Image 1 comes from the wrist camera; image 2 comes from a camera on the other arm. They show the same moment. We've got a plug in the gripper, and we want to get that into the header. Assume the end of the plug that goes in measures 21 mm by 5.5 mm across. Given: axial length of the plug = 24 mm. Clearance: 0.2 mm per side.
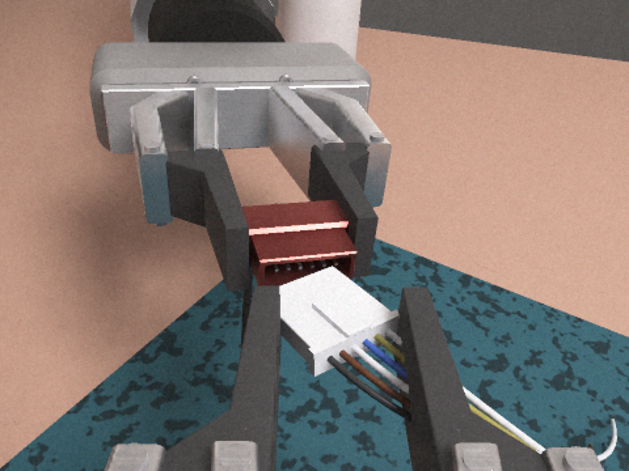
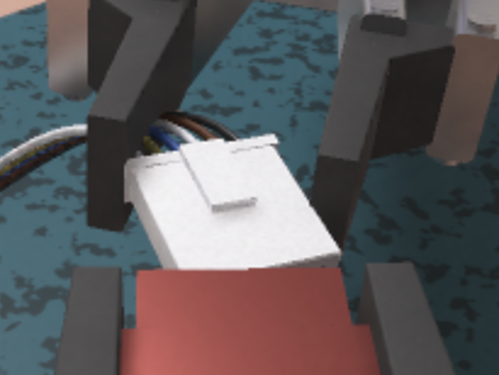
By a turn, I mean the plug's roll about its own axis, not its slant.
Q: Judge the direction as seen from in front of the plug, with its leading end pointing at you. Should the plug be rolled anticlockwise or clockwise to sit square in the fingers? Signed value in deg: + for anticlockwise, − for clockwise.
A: 2
